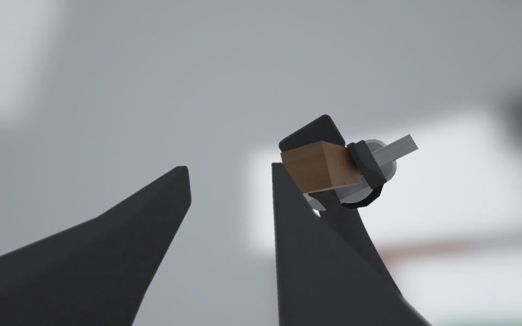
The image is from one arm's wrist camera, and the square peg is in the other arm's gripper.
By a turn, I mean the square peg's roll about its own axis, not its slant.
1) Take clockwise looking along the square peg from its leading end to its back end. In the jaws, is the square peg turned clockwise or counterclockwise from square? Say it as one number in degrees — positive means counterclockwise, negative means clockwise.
-14
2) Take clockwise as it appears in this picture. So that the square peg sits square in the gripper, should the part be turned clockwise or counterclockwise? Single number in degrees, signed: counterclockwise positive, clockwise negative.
14
